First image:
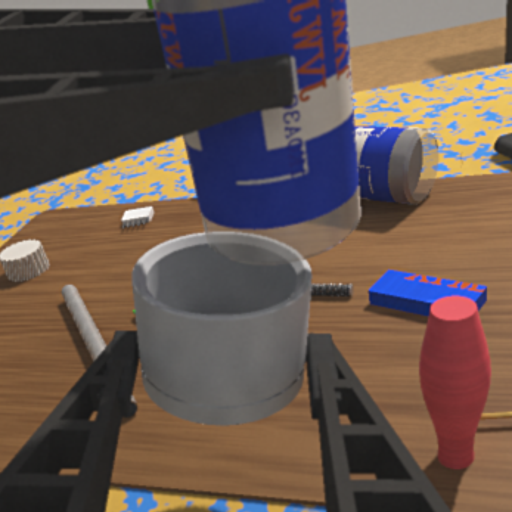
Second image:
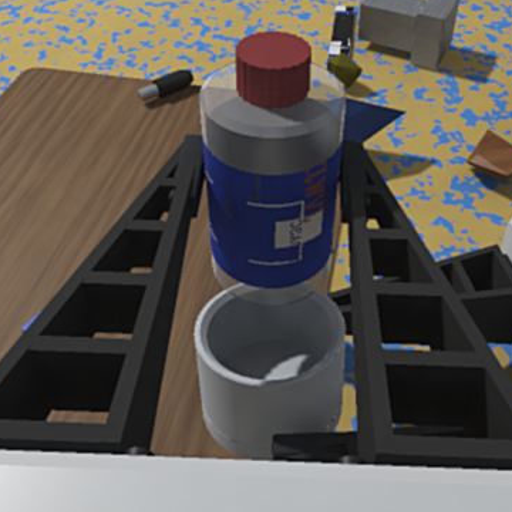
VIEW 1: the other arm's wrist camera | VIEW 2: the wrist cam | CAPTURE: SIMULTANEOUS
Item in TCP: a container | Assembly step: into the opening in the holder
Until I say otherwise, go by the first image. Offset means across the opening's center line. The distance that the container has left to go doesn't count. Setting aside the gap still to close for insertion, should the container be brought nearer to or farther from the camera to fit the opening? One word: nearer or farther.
farther
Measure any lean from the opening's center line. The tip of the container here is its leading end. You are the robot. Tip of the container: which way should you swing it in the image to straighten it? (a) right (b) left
b
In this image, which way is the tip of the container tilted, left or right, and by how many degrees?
Right, 10 degrees
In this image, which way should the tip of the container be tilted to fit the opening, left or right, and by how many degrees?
Left, 10 degrees
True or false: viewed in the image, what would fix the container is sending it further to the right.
False
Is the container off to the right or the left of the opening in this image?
The right
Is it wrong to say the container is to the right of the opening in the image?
No
